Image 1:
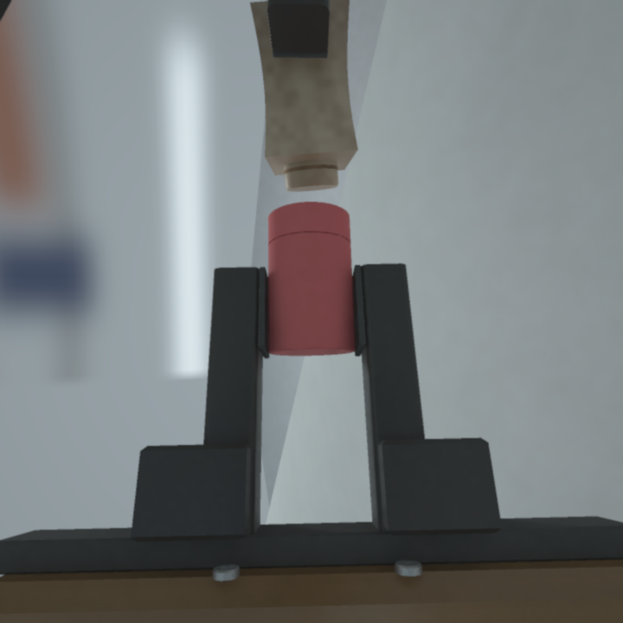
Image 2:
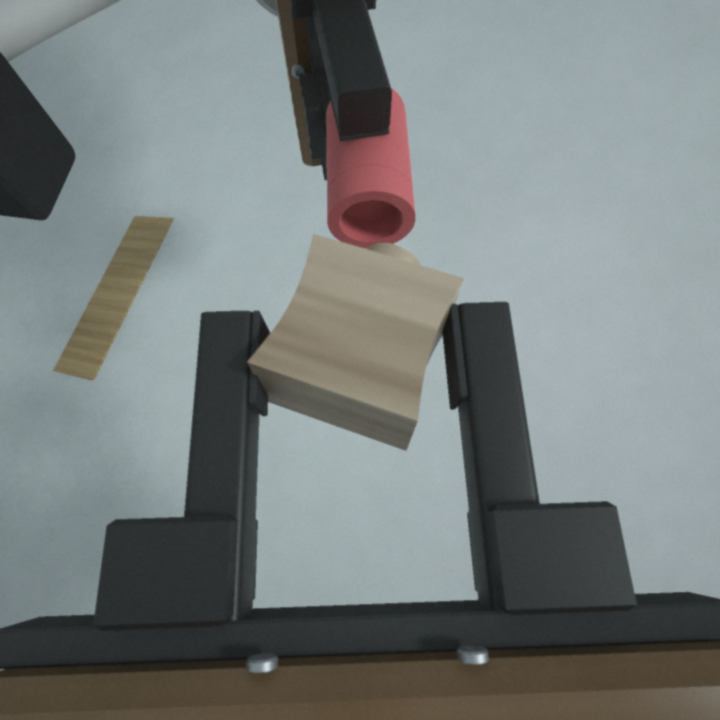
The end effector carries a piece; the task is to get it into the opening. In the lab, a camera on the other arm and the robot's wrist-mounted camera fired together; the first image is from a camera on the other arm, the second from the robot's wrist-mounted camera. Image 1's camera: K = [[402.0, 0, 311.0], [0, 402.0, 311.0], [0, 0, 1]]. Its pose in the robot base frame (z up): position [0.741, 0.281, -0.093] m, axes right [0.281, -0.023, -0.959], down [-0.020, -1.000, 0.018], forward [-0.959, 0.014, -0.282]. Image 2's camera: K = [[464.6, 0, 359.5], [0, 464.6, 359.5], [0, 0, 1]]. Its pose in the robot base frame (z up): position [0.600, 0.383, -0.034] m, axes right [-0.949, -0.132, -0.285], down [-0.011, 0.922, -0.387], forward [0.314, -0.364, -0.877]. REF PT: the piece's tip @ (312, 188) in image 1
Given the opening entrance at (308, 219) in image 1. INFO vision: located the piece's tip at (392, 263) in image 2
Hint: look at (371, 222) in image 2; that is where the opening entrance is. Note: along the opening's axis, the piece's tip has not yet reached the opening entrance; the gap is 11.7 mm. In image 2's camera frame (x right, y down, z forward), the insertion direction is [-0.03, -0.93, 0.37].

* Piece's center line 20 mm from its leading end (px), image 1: (306, 114)
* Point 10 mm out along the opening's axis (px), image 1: (308, 186)
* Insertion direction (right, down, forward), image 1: [0.02, 0.98, -0.18]
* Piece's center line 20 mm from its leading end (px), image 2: (365, 330)
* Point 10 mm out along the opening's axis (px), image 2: (373, 255)
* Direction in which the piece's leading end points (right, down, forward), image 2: [0.34, -0.85, 0.40]
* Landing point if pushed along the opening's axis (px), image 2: (390, 224)
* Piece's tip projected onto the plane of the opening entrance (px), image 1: (313, 226)

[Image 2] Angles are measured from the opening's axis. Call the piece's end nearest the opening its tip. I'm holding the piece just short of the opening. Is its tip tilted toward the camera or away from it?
Away from the camera.

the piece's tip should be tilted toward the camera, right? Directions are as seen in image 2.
yes

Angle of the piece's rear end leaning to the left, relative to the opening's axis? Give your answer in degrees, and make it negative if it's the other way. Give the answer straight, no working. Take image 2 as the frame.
+22

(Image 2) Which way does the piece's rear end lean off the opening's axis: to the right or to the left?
Left

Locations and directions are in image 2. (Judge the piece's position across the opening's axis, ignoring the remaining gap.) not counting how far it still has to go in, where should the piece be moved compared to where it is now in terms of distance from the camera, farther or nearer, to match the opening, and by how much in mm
nearer, 1.6 mm

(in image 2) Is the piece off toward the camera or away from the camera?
away from the camera
